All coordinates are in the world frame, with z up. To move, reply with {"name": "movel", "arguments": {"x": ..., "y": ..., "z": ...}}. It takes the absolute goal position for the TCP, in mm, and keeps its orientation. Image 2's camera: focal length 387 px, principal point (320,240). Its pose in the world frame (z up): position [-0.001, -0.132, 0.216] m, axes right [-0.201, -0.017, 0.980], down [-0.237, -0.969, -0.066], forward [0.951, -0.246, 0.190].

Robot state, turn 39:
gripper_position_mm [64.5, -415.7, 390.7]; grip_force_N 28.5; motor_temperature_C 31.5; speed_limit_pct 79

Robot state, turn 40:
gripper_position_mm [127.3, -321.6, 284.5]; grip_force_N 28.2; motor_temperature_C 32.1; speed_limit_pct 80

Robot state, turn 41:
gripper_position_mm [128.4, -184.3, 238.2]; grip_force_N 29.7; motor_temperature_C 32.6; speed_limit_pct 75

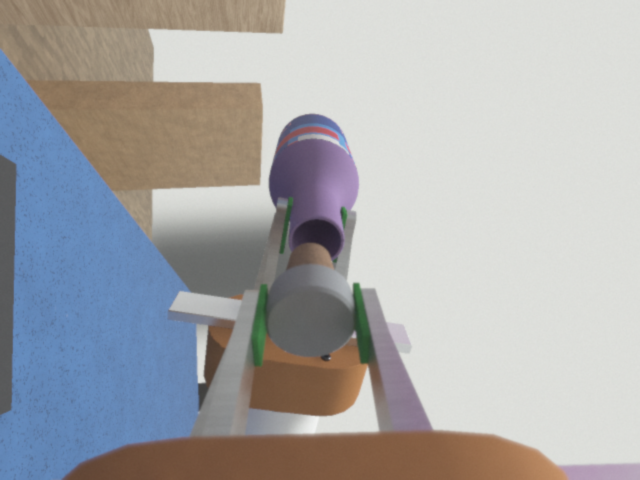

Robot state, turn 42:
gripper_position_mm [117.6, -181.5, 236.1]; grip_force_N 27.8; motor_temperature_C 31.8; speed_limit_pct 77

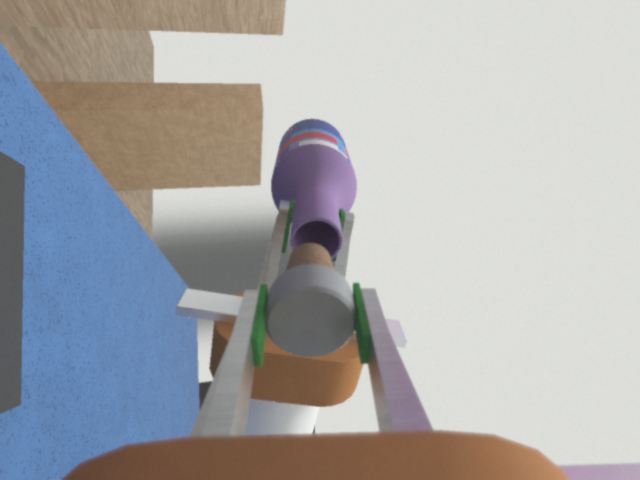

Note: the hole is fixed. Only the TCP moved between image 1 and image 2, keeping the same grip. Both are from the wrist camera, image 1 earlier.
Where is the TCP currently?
[117.6, -181.5, 236.1]
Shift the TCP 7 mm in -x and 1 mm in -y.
{"name": "movel", "arguments": {"x": 110.6, "y": -182.5, "z": 236.1}}
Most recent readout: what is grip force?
27.8 N
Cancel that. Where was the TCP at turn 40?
[127.3, -321.6, 284.5]
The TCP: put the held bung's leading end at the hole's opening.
{"name": "movel", "arguments": {"x": 140.6, "y": -179.9, "z": 243.3}}
